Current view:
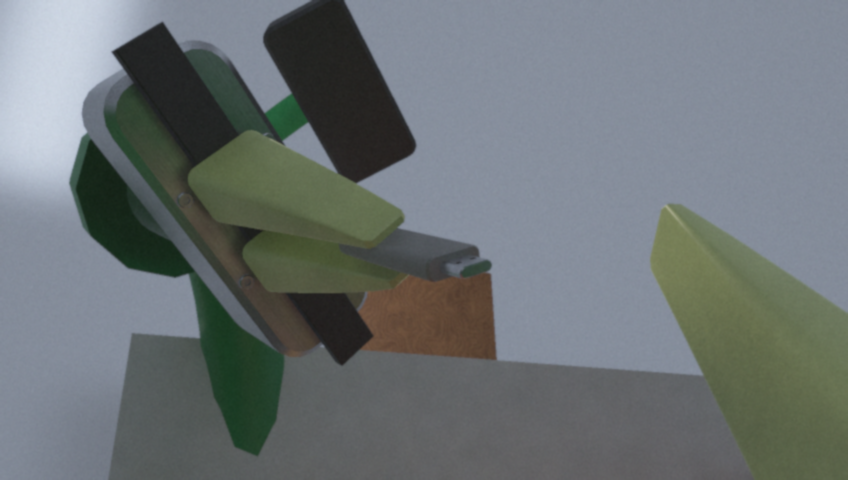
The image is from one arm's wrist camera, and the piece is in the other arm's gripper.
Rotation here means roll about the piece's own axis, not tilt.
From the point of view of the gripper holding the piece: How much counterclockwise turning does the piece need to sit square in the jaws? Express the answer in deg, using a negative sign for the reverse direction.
-25.2
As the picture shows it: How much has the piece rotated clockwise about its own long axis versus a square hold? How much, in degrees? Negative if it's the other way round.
25.2
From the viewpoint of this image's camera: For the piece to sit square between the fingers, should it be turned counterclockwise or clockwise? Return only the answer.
counterclockwise
